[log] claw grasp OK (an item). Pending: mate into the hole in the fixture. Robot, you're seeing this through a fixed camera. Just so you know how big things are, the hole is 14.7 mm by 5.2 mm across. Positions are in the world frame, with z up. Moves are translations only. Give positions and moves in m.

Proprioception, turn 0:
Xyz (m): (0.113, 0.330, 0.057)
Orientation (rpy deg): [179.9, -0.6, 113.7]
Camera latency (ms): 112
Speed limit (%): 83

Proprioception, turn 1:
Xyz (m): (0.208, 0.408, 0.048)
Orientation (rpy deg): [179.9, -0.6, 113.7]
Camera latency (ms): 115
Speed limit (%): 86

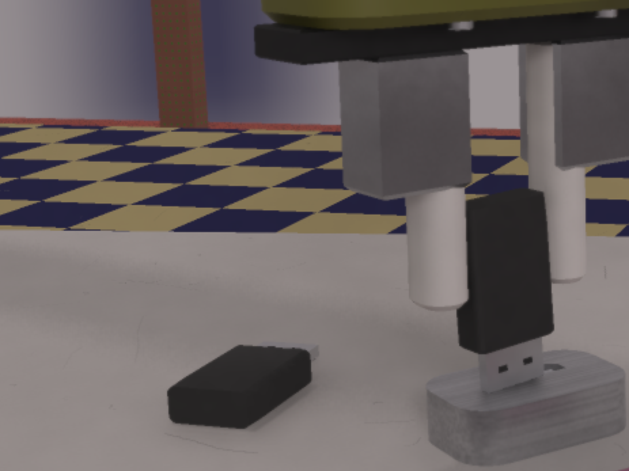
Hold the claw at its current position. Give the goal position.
(0.208, 0.408, 0.048)
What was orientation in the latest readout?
[179.9, -0.6, 113.7]
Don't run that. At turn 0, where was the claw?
(0.113, 0.330, 0.057)
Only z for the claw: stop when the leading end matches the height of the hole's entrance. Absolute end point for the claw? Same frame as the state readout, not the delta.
(0.208, 0.408, 0.048)
